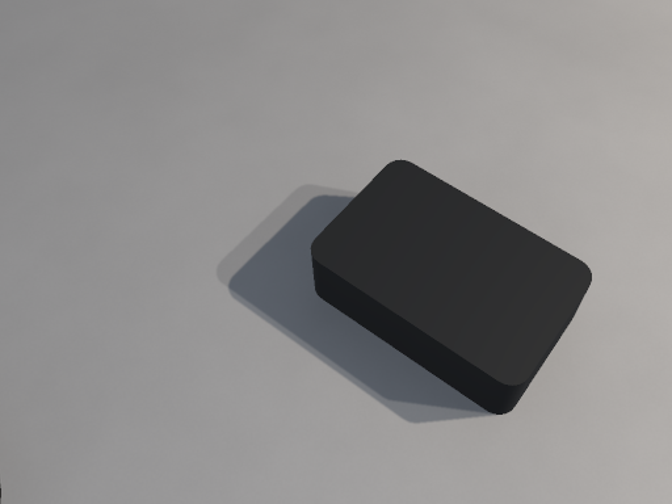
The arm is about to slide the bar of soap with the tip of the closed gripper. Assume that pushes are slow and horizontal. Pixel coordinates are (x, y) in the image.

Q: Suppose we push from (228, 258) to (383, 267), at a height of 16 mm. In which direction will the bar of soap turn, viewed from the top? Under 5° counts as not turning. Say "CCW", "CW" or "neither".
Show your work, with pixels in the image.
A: In the image, it goes mostly right.
The center of mass is at (447, 280). Projected to the push's height, it's at (449, 272).
The push's line passes through the center of mass.
Pushing right, through the center of mass, slides it with almost no turn.
Answer: neither
